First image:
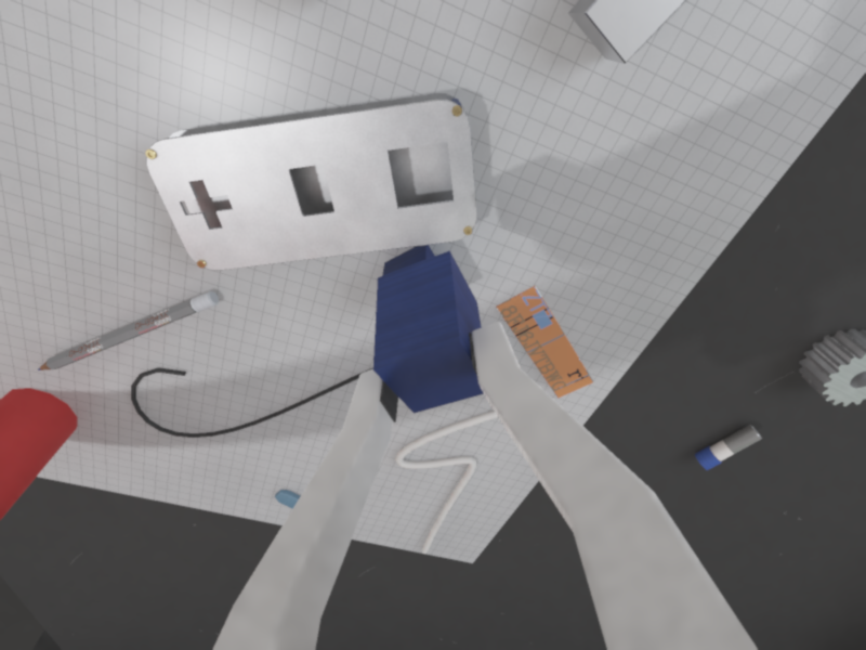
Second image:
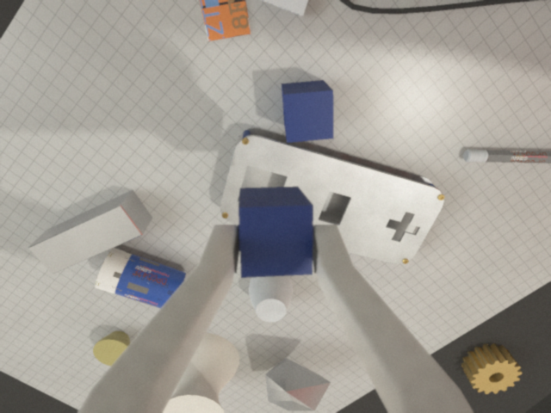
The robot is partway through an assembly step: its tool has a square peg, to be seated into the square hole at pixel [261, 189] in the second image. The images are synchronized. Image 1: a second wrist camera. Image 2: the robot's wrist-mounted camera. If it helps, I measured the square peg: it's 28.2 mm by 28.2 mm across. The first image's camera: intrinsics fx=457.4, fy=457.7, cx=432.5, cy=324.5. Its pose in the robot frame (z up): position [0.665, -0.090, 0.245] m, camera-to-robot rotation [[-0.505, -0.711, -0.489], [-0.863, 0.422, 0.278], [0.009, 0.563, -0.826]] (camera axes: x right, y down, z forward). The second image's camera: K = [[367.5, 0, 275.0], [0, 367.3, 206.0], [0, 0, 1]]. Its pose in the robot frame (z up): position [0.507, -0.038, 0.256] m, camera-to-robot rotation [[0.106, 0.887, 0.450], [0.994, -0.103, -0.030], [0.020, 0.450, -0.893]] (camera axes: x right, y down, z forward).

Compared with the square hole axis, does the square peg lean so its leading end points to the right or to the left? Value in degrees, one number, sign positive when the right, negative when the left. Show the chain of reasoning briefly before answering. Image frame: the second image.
Leading end at (269, 215)
30 mm back along its center line: (274, 233)
If it were straight, that would be at (269, 249)
The difference has a component of 4.1 px to the right
At about 2.4 px/mm, that's 4.1 / 2.4 = 1.7 mm
Its rear end leans asin(1.7 / 30) = 3° that way, so its leading end points to the left
So: -3
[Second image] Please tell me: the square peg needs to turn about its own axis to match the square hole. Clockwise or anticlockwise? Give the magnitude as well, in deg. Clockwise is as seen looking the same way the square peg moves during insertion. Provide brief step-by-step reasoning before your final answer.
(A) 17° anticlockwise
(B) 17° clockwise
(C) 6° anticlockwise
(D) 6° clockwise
Across its leading end, its midline runs from (240, 216) to (297, 214)
Matched to the square hole, that would run from (241, 208) to (296, 222)
So it's rolled about 17° anticlockwise
So: B
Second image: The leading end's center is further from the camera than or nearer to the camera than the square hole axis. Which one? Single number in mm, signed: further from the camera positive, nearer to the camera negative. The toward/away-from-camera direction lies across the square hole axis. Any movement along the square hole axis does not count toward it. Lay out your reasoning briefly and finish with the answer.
The second image: leading end at (269, 215), square hole at (261, 189)
The first image: leading end at (429, 290), square hole at (421, 176)
Let g be the gap along the axis, d the offset away from the second image's camera, and s the offset to the right in the second image
s ≈ 4.6 mm
In the second image it looks 12.6 mm out along the axis: 0.41 g + 0.91 d - 0.02 s = 12.6
In the first image it looks 40.1 mm out along the axis: 0.28 g - 0.86 d + 0.42 s = 40.1
Solving: g = 75.2 mm, d = -19.9 mm
So: -19.9
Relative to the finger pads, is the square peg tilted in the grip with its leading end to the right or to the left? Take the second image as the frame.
Left
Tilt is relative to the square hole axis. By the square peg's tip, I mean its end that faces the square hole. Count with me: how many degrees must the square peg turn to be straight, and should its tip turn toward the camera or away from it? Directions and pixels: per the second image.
14 degrees, toward the camera.
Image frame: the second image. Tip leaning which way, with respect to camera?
Away from the camera.
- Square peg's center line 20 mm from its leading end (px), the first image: (431, 330)
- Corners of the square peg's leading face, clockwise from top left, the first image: (377, 277), (449, 250), (477, 302), (411, 324)
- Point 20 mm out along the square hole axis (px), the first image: (421, 190)
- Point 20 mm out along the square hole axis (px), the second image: (261, 201)
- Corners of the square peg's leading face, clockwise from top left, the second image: (239, 187), (298, 186), (297, 241), (241, 243)
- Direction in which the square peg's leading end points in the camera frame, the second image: [-0.08, -0.23, 0.97]
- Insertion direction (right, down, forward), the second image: [-0.02, -0.45, 0.89]
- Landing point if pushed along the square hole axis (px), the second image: (268, 162)
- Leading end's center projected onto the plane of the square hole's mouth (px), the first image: (428, 216)
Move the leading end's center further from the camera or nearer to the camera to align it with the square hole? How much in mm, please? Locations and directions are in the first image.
19.9 mm nearer
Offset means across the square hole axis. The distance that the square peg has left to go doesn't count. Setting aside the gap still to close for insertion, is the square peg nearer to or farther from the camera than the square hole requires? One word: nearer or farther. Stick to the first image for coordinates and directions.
farther
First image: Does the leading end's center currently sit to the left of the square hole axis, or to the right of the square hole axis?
Right
